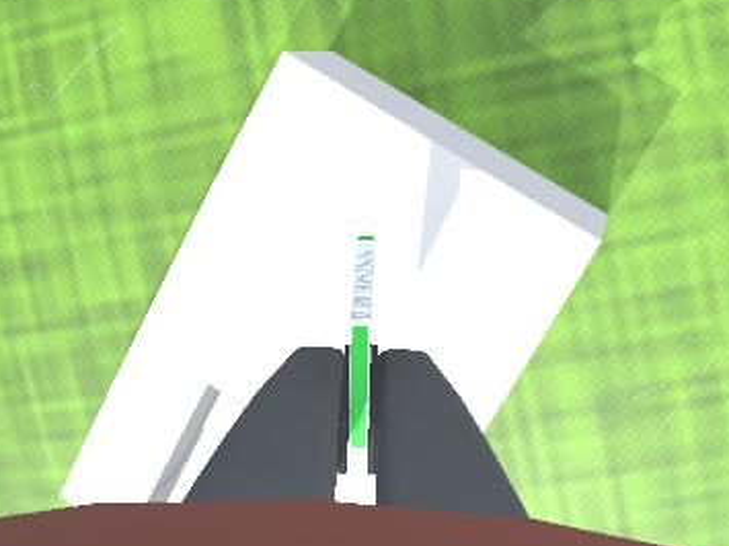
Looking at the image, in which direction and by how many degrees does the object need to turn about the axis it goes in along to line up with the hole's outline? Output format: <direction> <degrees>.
clockwise 26.7
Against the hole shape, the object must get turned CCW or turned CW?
CW
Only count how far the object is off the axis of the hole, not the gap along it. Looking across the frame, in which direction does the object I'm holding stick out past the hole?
To the right.
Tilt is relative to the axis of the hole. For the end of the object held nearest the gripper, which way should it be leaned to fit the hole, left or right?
left
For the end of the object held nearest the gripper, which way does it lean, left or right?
right
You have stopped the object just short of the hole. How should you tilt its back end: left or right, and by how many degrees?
Left, 12.9°
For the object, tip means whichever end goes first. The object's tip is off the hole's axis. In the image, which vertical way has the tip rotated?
Up
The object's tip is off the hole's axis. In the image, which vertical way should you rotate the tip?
Down
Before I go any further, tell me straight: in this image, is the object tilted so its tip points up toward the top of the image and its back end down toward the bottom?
Yes
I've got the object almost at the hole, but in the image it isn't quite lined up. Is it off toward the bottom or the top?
top
